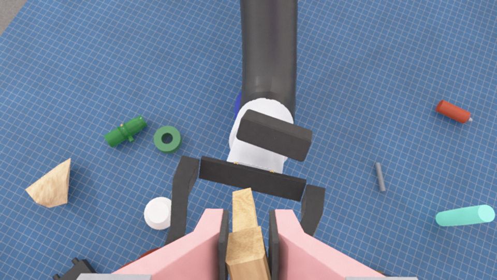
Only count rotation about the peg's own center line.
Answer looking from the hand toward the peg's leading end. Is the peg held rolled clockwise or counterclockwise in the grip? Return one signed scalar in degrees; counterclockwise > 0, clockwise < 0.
13
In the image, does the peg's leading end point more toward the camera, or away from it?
Away
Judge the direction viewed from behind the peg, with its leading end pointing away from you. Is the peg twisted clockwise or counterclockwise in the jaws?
Counterclockwise
